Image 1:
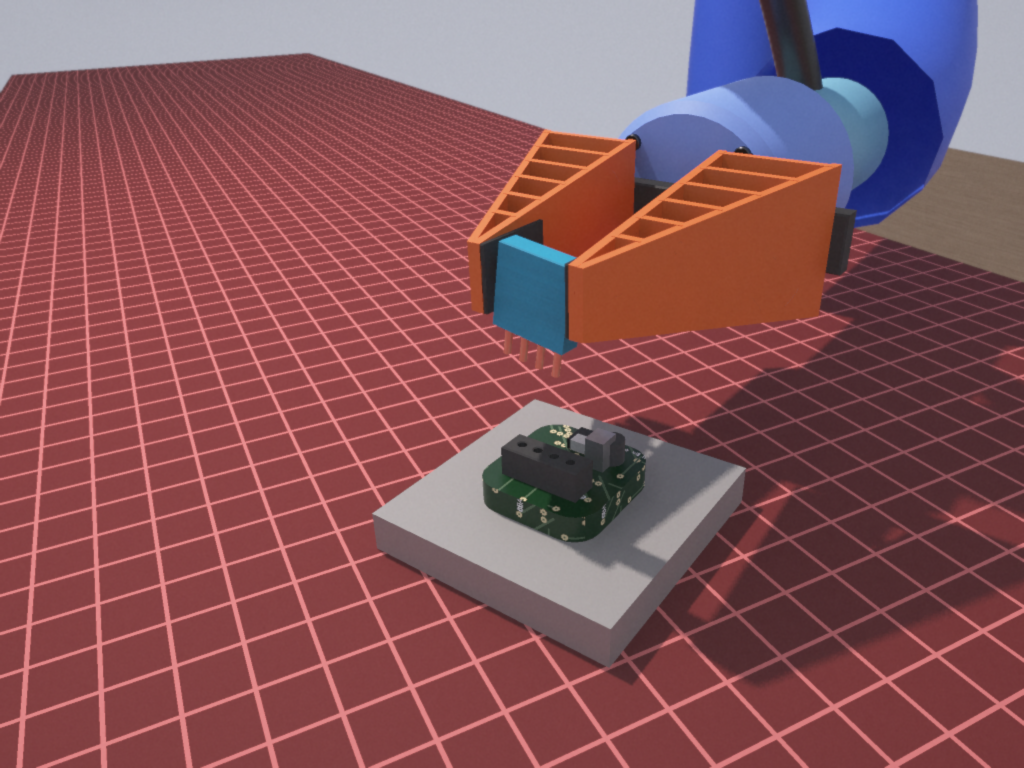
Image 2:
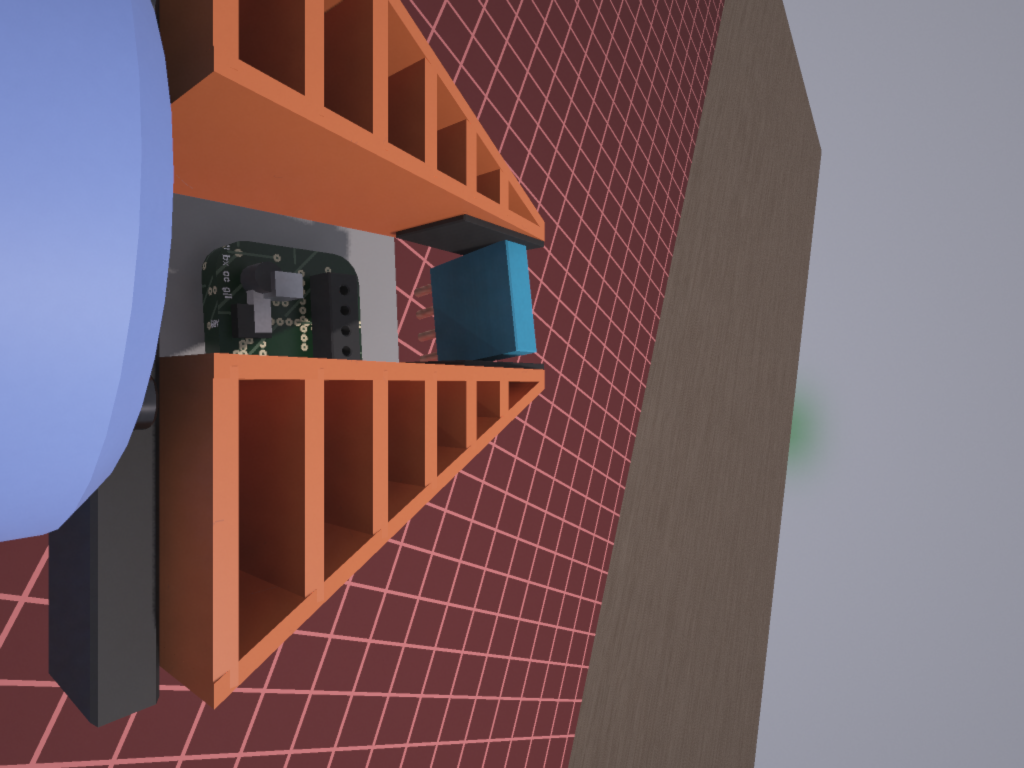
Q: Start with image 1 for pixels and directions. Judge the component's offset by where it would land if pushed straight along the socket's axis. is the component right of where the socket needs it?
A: no
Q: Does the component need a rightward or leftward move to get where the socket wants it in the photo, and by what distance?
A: Rightward, 3 mm
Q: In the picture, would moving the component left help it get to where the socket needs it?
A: No
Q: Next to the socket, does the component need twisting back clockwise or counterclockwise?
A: counterclockwise
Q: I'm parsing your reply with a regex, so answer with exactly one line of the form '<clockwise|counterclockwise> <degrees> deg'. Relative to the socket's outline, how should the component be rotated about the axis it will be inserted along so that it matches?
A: counterclockwise 2.8 deg
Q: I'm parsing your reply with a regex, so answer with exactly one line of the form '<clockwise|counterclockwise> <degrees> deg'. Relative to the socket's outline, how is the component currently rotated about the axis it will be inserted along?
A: clockwise 2.8 deg
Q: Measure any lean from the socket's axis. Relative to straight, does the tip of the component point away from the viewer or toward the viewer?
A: away
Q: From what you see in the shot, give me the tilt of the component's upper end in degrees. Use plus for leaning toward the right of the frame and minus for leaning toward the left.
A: 6.4°
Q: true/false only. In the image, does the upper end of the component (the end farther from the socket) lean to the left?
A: false
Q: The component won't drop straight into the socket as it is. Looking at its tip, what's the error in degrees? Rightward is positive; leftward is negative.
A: -6.4°
